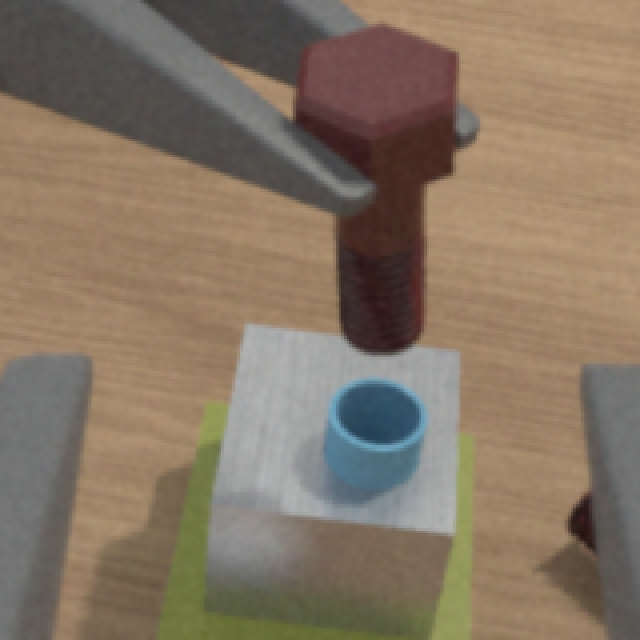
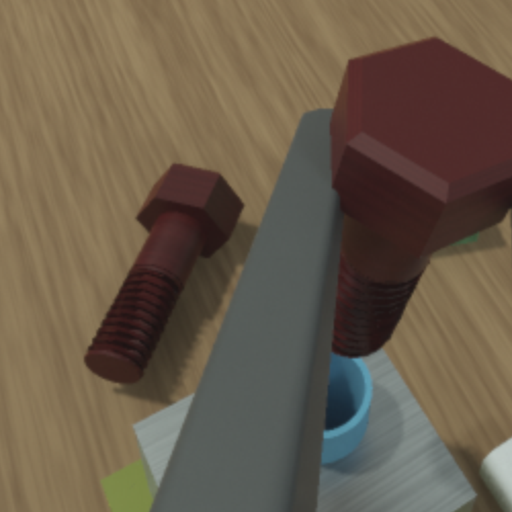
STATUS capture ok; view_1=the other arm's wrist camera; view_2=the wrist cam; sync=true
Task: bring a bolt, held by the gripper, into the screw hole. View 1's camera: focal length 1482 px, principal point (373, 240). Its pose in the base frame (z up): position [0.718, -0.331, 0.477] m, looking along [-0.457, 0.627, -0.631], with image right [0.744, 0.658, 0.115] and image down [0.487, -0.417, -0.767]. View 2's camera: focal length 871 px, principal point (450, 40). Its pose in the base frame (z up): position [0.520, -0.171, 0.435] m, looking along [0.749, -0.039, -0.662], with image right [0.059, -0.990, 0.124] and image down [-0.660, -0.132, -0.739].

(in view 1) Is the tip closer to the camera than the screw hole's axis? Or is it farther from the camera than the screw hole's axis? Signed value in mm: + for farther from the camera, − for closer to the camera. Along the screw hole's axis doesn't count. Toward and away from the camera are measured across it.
-4
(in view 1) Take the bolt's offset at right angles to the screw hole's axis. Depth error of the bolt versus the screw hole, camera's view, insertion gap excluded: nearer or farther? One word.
nearer
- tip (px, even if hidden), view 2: (351, 317)
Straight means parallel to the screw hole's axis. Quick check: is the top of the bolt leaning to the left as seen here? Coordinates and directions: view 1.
Yes.
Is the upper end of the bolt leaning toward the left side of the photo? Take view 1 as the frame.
Yes
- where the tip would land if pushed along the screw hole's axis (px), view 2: (344, 388)
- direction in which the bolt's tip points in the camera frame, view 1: [0.02, 0.71, 0.71]
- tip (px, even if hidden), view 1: (382, 326)
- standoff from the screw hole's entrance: 27 mm
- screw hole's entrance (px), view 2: (322, 388)
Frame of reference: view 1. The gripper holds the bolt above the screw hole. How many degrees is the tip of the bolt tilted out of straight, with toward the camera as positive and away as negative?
-7°
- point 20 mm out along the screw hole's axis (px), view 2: (325, 336)
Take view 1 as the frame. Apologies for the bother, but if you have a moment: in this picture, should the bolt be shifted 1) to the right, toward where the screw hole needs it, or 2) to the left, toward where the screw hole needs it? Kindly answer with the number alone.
1
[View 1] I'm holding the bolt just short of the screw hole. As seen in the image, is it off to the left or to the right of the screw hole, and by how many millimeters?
To the left, 2 mm
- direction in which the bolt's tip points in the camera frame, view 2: [-0.28, 0.69, 0.67]
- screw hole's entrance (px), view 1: (378, 413)
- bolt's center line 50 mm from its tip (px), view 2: (424, 147)
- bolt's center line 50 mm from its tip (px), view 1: (378, 117)
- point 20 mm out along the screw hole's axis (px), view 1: (390, 339)
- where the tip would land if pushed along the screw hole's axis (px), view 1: (366, 425)
